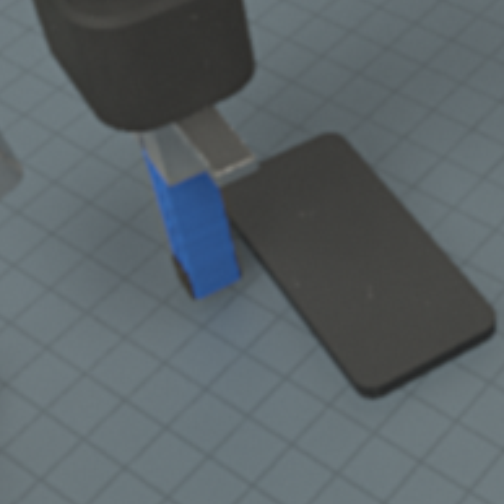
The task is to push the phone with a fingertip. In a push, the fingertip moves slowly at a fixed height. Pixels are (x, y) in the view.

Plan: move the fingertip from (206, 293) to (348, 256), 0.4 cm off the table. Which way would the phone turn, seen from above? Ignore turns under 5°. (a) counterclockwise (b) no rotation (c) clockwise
b
